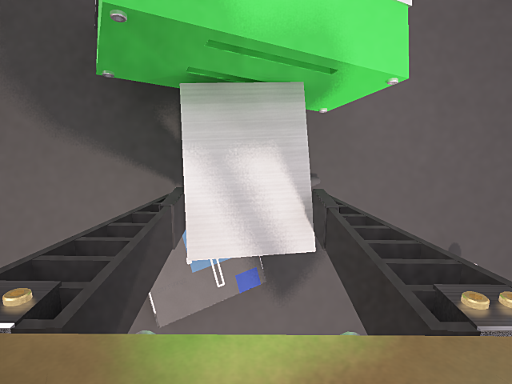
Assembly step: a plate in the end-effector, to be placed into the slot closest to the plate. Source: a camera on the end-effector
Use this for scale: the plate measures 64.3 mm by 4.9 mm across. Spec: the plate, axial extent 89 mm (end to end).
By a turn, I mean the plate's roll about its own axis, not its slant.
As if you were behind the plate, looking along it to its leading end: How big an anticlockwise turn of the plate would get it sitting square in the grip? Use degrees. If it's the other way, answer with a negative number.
+6
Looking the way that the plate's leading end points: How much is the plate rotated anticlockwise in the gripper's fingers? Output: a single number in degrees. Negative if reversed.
-6
